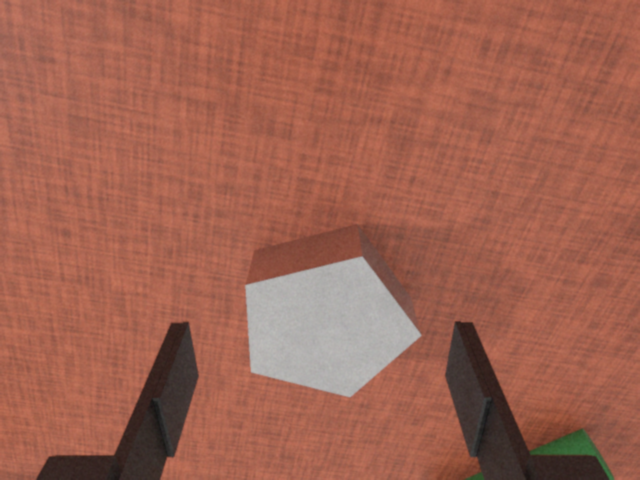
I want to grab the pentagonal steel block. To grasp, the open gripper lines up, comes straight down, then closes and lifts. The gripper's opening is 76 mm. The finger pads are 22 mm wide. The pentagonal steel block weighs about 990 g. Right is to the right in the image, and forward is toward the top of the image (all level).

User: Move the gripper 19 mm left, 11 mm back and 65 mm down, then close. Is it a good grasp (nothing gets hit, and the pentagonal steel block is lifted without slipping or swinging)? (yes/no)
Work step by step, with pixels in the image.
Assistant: Open fingertips: [189, 262] and [364, 262]
Their height above the table: 19 mm
Way in: a finger hits the pentagonal steel block at [367, 263].
Answer: no
